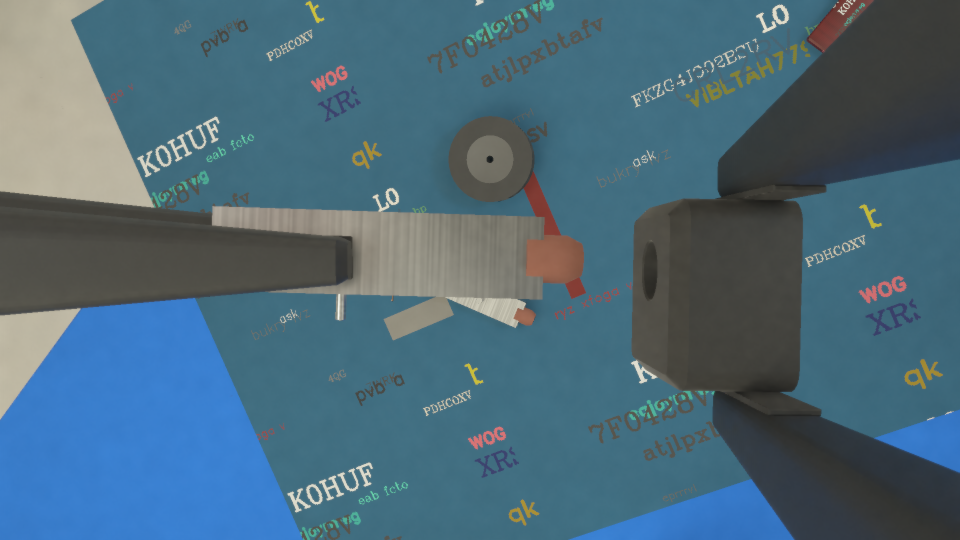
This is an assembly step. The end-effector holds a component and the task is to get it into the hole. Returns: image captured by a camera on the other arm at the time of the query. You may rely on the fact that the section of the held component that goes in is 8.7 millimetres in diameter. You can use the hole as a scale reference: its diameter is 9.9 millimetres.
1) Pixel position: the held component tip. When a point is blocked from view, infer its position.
(580,260)
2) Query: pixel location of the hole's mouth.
(649,270)
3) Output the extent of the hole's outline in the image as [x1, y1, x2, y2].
[642, 241, 657, 299]
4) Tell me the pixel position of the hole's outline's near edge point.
(657,270)
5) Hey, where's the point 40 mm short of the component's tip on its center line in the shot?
(357,253)
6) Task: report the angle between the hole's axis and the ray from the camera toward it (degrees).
75.5 degrees
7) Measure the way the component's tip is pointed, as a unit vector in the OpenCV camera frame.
[1.00, 0.03, 0.05]
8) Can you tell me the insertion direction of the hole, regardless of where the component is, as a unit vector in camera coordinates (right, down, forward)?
[1.00, 0.02, 0.02]
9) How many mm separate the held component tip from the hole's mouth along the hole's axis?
10.6 mm
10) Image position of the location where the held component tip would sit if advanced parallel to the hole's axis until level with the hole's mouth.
(639,261)
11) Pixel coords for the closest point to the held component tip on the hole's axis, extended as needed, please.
(587,269)
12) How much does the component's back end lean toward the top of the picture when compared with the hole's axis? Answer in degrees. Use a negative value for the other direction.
0.8
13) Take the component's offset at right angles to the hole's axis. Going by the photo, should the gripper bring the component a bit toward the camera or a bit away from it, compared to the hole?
A bit toward the camera, 7.1 mm.
